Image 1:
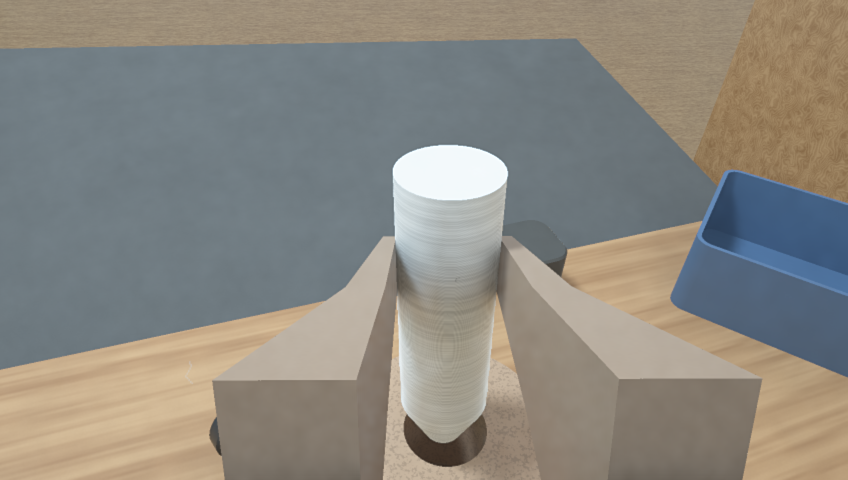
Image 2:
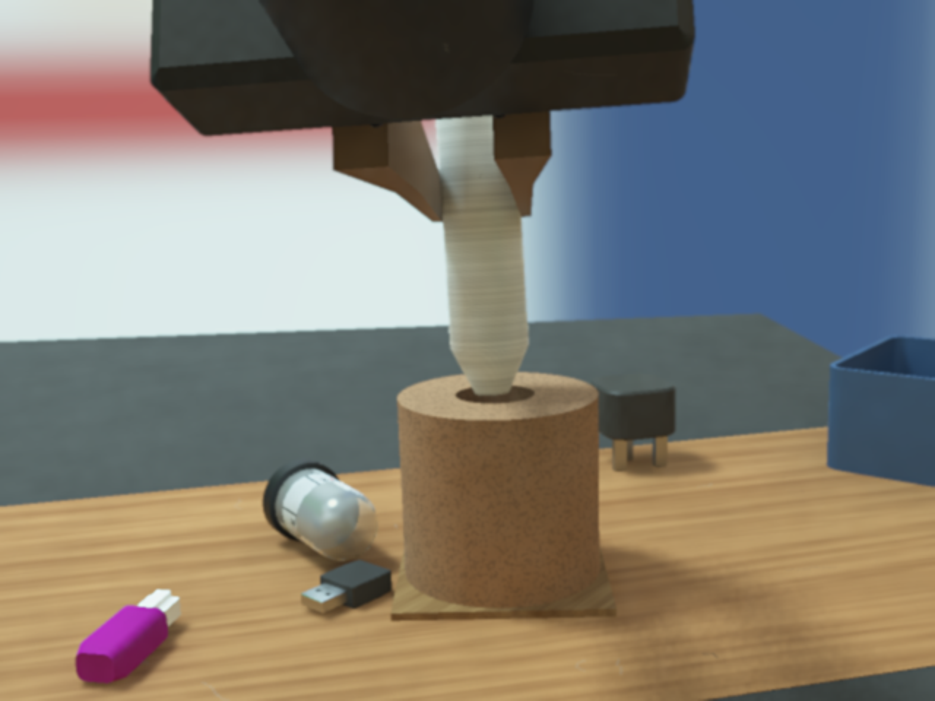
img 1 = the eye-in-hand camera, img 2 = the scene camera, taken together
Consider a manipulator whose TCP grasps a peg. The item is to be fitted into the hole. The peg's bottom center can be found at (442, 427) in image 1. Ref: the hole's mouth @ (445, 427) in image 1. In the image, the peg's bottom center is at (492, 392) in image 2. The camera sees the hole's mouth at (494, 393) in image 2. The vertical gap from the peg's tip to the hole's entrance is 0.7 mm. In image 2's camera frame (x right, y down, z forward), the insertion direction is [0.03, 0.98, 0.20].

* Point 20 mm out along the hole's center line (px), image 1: (448, 394)
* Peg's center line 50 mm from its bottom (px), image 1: (445, 325)
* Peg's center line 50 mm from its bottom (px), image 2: (484, 259)
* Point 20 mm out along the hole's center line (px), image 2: (493, 341)
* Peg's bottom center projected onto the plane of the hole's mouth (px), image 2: (492, 394)
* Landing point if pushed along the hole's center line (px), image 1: (442, 428)
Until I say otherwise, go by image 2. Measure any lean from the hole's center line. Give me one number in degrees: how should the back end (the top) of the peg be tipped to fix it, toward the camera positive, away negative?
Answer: +4°
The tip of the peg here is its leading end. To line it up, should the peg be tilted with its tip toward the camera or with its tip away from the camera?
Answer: Tilt it 4° with its tip away from the camera.
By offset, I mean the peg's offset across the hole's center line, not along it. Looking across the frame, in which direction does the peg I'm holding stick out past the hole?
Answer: To the left.
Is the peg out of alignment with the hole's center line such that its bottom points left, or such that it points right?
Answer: Right
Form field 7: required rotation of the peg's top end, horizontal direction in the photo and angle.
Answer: Right, 2°
